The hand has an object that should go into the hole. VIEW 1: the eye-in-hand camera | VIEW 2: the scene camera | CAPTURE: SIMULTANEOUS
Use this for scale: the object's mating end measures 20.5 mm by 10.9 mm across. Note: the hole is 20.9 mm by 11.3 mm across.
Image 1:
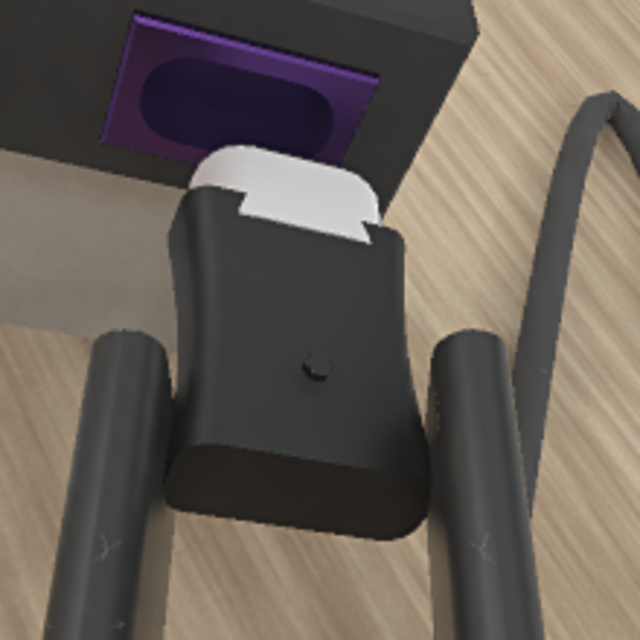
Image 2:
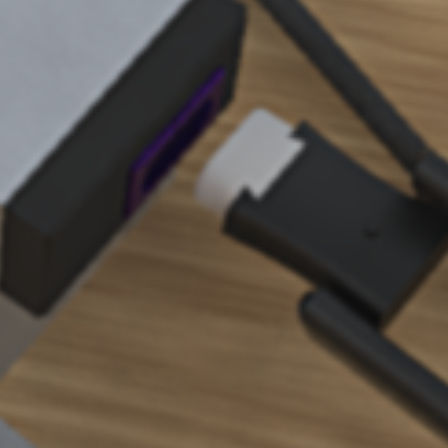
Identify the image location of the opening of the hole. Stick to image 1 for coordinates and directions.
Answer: (238,114)

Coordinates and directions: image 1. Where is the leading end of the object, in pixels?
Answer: (284,194)

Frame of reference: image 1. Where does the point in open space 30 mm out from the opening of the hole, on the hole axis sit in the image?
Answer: (244,324)

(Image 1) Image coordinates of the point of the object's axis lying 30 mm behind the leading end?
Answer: (298,416)

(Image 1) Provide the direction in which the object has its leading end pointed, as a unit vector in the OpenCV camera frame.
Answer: [-0.06, -0.78, 0.62]

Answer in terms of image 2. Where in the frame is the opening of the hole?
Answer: (177,145)

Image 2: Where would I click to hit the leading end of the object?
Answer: (227,153)

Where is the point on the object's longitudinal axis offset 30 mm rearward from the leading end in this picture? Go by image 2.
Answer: (375,250)

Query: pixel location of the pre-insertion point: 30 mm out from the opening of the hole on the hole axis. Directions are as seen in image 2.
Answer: (325,242)

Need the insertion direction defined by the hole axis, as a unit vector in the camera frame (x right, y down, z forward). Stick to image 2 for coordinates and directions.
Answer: [-0.76, -0.50, 0.41]

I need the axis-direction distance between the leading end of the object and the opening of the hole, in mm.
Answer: 6 mm

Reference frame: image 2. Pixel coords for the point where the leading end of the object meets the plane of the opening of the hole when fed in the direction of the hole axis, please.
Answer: (197,133)

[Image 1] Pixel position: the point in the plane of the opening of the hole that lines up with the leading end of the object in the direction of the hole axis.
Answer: (281,156)

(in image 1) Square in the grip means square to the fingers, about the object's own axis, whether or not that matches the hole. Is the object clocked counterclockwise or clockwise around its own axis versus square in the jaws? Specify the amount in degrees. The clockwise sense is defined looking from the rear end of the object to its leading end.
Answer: clockwise, 21°

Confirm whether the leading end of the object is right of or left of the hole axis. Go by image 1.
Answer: right

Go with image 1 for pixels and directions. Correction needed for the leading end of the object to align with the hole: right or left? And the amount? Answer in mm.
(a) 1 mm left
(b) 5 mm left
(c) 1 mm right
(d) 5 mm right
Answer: b

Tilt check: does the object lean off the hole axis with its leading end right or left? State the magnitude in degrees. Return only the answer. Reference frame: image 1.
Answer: 0°

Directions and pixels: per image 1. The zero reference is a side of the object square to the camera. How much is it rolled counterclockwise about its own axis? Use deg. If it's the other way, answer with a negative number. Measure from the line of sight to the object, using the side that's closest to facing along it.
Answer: -22

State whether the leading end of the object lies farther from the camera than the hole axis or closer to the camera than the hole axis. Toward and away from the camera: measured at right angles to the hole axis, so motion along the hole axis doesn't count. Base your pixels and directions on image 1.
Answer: farther

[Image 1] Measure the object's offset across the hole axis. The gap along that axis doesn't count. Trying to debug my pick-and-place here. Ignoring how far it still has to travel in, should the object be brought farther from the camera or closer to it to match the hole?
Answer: Closer
